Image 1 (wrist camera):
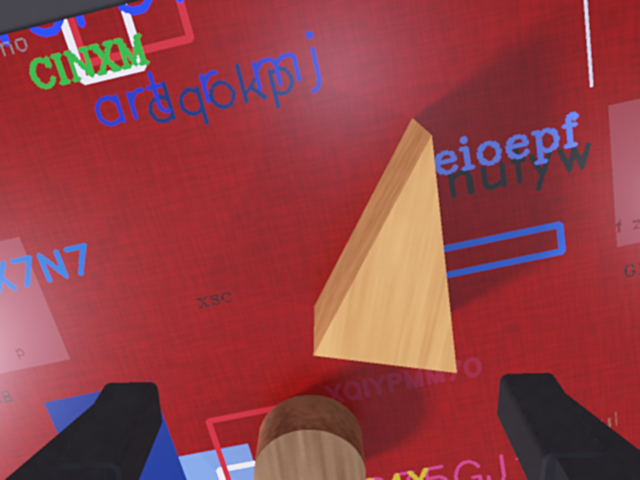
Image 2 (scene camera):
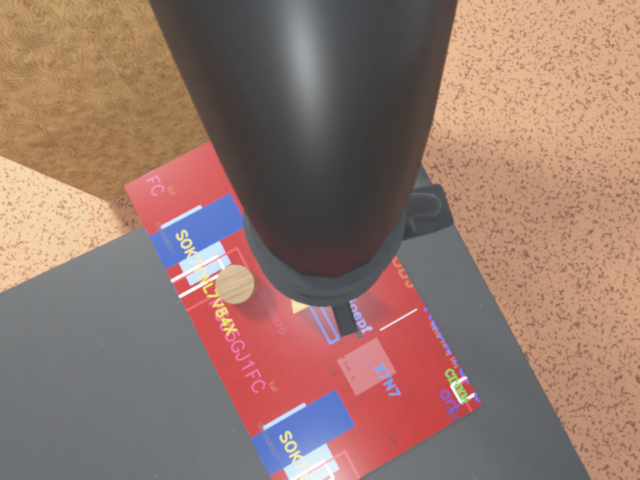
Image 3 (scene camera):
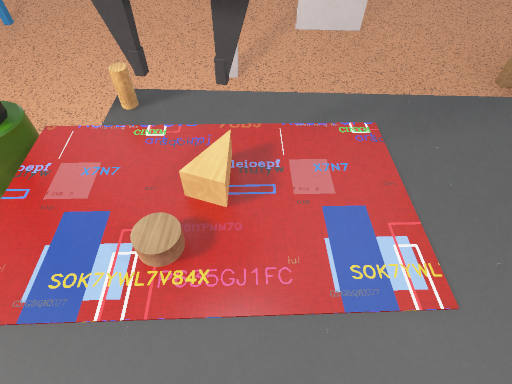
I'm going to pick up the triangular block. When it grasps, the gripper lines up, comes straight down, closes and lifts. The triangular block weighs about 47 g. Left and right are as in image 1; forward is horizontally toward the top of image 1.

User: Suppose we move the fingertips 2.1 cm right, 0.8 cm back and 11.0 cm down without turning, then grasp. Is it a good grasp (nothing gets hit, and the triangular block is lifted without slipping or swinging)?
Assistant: Yes.

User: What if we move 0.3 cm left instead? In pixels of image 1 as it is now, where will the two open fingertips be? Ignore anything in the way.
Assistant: (145, 403) and (482, 395)

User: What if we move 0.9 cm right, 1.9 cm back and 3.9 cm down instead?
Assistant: (238, 379) and (482, 373)

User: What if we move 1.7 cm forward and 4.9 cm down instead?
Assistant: (203, 234) and (450, 228)

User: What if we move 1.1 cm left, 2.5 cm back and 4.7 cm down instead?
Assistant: (172, 382) and (400, 377)
